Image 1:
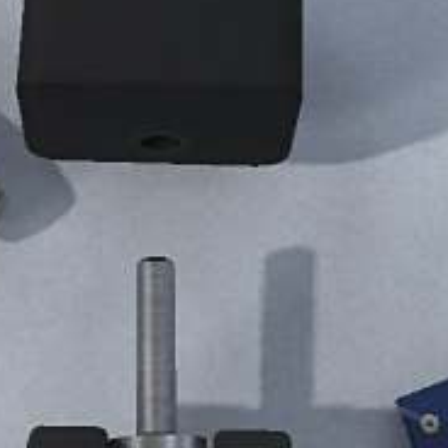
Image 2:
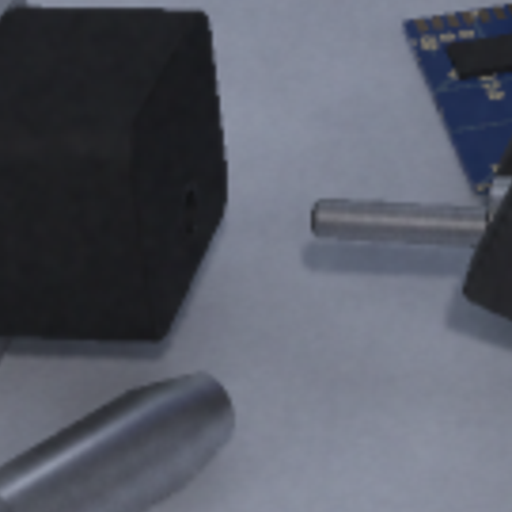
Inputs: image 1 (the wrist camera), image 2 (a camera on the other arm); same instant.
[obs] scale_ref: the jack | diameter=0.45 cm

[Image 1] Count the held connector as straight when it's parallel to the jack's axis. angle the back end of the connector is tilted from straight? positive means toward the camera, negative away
-4°
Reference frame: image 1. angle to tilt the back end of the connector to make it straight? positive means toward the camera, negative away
+4°
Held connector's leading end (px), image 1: (155, 259)
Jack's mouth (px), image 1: (160, 142)
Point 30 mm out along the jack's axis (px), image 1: (148, 431)
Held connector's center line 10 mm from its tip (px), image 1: (155, 358)
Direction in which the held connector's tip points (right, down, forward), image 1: [-0.03, -0.91, 0.42]
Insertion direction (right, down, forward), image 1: [0.01, -0.88, 0.48]
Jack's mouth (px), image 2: (189, 212)
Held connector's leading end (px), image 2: (313, 218)
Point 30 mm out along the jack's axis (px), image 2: (484, 220)
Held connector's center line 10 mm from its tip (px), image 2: (412, 223)
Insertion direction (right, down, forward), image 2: [-0.99, -0.01, 0.14]
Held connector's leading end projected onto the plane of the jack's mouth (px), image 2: (190, 214)
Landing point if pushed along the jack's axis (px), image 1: (160, 143)
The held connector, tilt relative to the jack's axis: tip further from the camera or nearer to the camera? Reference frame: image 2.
Nearer
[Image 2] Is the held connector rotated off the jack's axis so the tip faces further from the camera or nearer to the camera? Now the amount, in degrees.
4° nearer
